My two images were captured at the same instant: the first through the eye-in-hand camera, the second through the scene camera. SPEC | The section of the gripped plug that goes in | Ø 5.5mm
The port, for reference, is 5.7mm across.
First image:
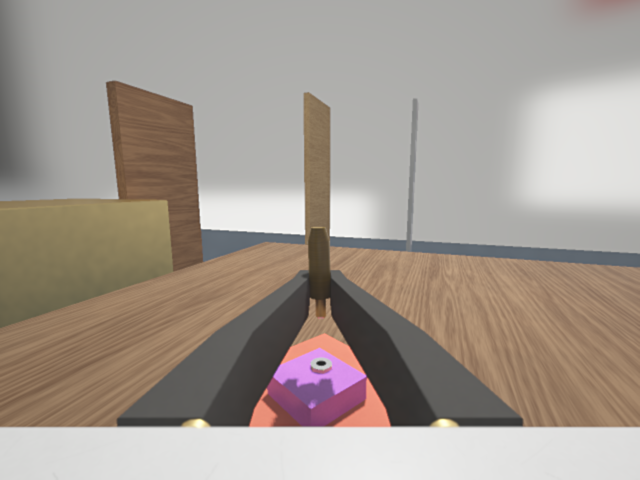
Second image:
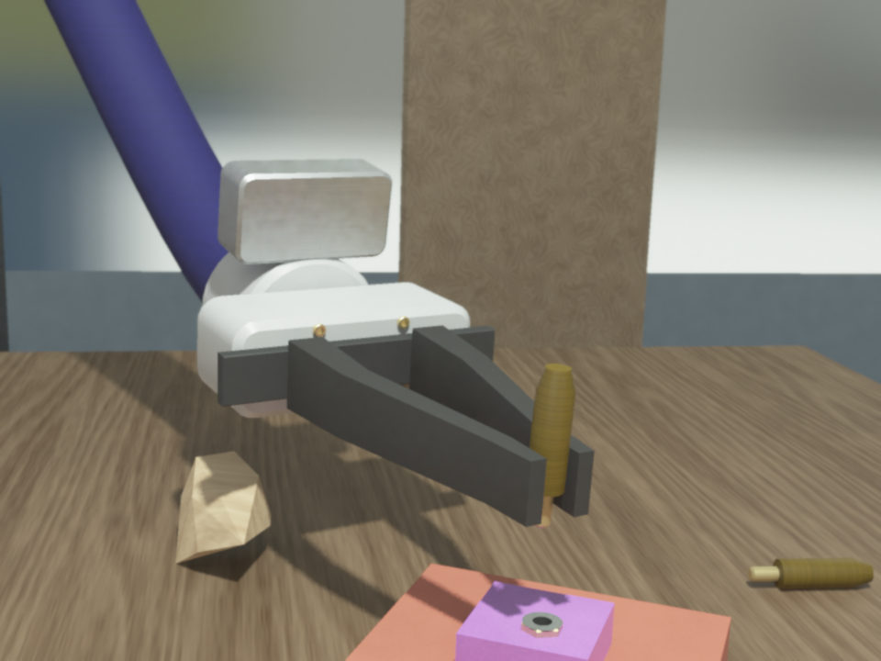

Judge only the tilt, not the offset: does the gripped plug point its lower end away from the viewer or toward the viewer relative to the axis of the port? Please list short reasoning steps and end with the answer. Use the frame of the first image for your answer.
Lower end at (321, 317)
30 mm back along its center line: (319, 260)
If it were straight, that would be at (320, 261)
The difference has a component of 0.8 px away from the viewer
At about 0.47 px/mm, that's 0.8 / 0.47 = 1.7 mm
Its rear end leans asin(1.7 / 30) = 3° that way, so its lower end points toward the viewer
Answer: Toward
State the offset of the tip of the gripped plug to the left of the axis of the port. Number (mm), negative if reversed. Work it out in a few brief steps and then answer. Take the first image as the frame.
Lower end at (321, 317), port at (321, 363)
Gap along the axis ≈ 28.2 mm
Pushed straight in, it lands at (321, 367)
Its miss has a component of 0.1 px to the left
Scale that way ≈ 1.85 px/mm
Offset = 0.1 / 1.85 = 0.1 mm
Answer: 0.1
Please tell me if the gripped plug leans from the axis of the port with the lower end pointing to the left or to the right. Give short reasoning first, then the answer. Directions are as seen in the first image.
Lower end at (321, 317)
30 mm back along its center line: (319, 260)
If it were straight, that would be at (320, 261)
The difference has a component of 1.6 px to the left
At about 1.98 px/mm, that's 1.6 / 1.98 = 0.8 mm
Its rear end leans asin(0.8 / 30) = 2° that way, so its lower end points to the right
Answer: Right
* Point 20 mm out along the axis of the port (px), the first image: (321, 329)
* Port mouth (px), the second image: (542, 621)
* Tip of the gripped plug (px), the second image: (540, 524)
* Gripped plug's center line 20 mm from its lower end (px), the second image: (548, 458)
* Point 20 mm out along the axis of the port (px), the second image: (545, 556)
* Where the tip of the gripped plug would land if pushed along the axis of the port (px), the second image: (535, 616)
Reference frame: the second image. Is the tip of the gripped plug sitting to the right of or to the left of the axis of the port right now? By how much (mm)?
2.0 mm left
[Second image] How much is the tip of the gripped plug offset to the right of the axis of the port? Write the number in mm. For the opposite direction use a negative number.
-2.0
